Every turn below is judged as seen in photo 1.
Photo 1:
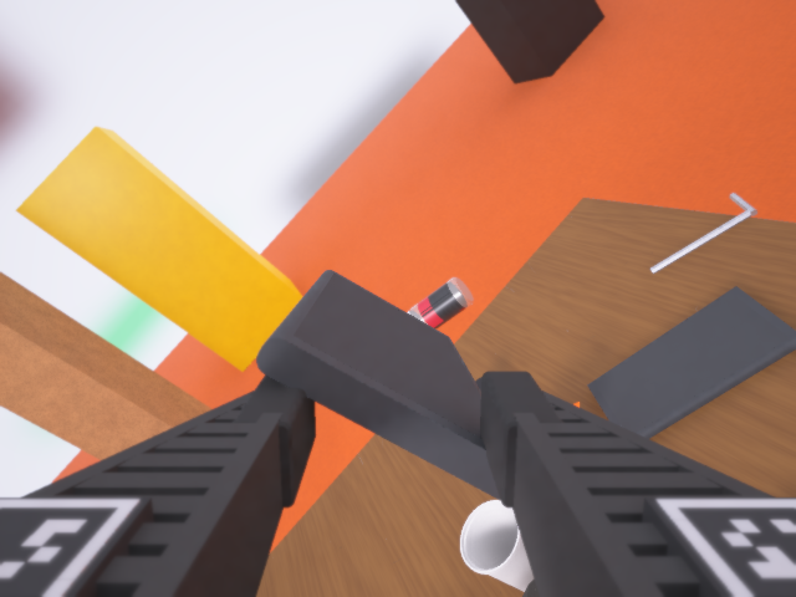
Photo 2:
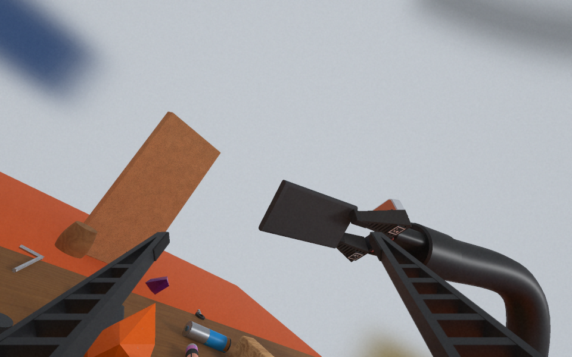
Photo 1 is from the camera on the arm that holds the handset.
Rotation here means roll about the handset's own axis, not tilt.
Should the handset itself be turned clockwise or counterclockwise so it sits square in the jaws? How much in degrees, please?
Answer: 30° counterclockwise
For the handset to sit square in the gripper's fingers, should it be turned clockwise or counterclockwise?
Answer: Counterclockwise
